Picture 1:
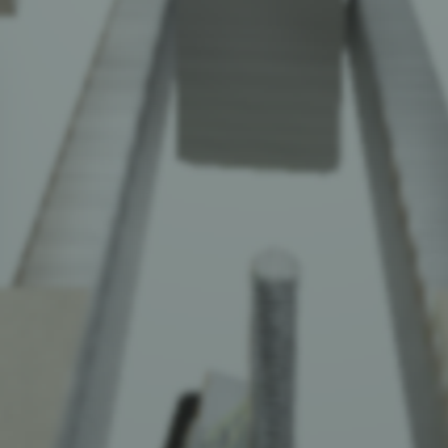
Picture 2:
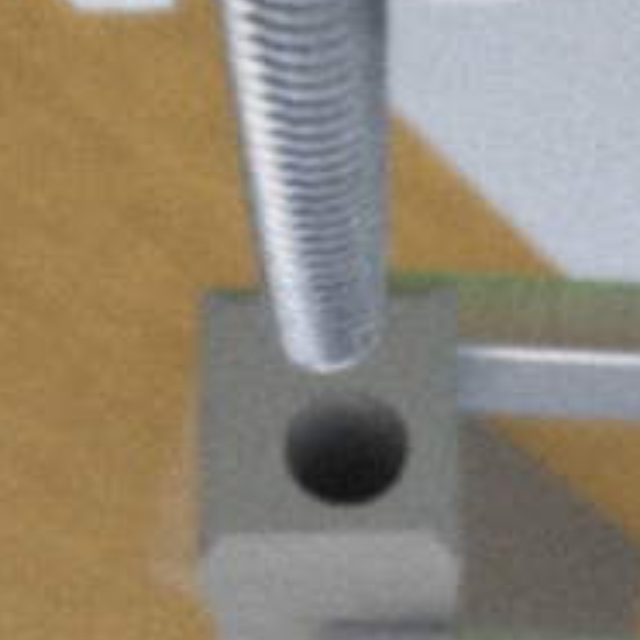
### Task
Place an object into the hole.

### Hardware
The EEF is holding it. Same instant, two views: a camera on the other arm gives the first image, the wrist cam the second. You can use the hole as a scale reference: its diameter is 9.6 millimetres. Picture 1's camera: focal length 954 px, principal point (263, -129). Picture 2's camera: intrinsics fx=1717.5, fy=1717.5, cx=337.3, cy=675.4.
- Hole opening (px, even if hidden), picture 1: (281, 148)
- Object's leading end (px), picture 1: (274, 262)
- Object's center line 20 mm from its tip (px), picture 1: (272, 368)
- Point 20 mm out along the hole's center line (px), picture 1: (279, 262)
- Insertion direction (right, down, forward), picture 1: [0.01, -0.97, -0.26]
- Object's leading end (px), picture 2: (324, 317)
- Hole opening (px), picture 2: (346, 447)
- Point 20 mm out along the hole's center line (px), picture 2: (340, 334)
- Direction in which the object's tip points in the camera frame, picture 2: [0.02, 0.24, 0.97]
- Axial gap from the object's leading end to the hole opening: 0.021 m
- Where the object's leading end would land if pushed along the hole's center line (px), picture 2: (332, 436)
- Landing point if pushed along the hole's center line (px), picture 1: (276, 144)

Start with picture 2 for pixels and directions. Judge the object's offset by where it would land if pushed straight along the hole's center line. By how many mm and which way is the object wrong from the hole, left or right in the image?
1 mm left

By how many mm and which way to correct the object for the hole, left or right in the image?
1 mm right

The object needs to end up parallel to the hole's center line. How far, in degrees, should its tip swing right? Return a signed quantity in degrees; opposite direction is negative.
0

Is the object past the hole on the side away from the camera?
Yes

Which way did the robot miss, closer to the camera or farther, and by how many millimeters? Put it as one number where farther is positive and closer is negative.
+1 mm
